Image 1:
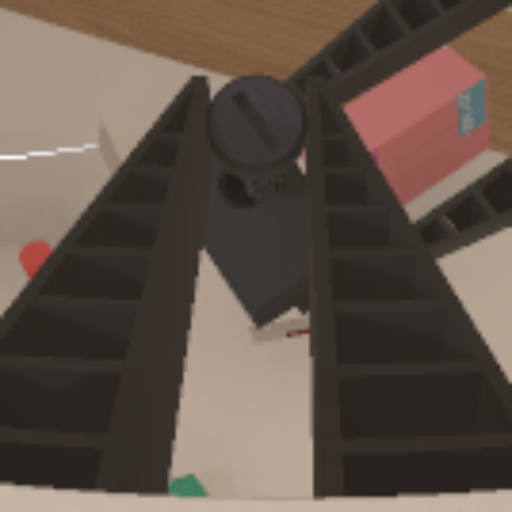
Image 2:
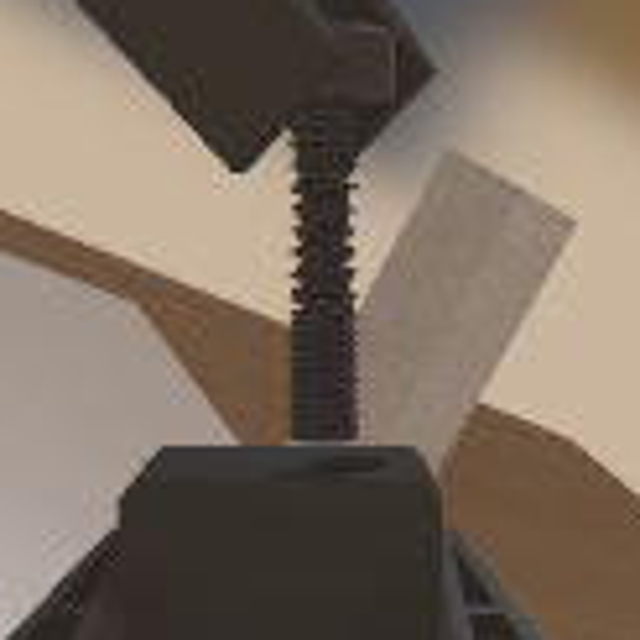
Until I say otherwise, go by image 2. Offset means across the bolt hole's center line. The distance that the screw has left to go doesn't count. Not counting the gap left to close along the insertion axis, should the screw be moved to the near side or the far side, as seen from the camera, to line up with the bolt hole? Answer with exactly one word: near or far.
far
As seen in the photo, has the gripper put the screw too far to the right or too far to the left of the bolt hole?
It has put it too far to the left.
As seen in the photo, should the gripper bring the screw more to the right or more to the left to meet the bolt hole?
It should bring it more to the right.
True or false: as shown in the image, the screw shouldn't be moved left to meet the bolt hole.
True
